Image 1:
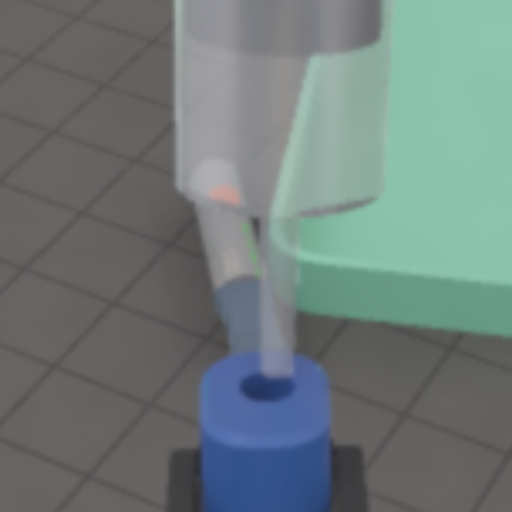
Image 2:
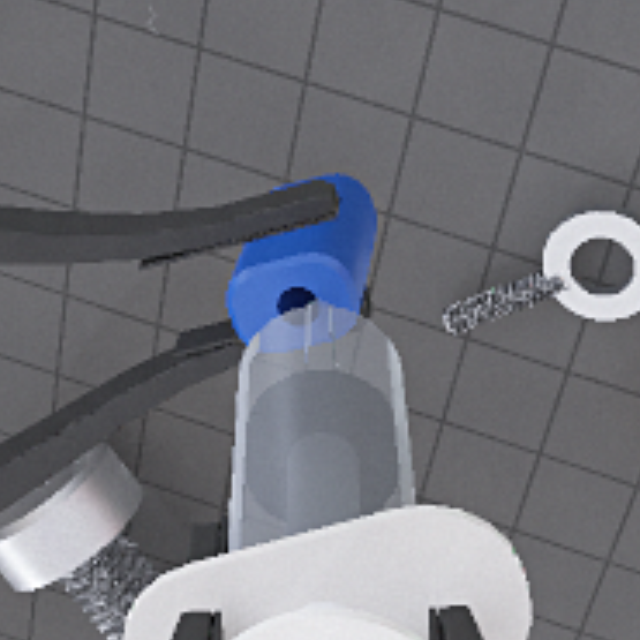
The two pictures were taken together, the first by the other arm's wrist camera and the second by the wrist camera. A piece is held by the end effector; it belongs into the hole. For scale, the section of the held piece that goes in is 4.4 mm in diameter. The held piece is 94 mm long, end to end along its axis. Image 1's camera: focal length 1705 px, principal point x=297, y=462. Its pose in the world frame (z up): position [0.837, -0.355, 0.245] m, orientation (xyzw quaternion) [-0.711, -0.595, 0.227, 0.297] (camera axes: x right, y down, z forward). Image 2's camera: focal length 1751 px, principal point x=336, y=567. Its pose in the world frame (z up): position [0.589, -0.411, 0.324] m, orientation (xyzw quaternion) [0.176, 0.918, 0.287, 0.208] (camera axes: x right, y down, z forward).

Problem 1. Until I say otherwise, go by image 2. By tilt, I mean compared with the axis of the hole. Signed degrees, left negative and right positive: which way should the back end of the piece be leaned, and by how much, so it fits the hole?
-7°
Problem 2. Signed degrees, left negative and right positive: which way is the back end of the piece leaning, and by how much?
+7°
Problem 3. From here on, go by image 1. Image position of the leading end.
x=276, y=370
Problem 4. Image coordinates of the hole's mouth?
x=267, y=386
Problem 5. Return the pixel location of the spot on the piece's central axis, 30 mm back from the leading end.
x=282, y=103
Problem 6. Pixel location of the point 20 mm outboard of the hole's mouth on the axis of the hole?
x=263, y=220
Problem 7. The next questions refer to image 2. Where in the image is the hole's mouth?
x=299, y=307
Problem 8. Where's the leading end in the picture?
x=319, y=310
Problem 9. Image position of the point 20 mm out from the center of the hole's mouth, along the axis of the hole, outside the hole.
x=280, y=371
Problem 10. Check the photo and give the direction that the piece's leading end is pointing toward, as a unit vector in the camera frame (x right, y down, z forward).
[-0.02, -0.55, 0.83]
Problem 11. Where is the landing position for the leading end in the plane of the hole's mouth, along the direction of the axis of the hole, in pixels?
x=319, y=309
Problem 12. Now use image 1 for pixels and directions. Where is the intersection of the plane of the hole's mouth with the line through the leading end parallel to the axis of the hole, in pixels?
x=276, y=373
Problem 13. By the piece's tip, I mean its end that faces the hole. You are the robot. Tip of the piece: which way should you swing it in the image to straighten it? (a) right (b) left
a
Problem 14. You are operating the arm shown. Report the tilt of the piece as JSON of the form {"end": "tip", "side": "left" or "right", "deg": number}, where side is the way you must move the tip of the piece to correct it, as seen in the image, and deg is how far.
{"end": "tip", "side": "right", "deg": 2}
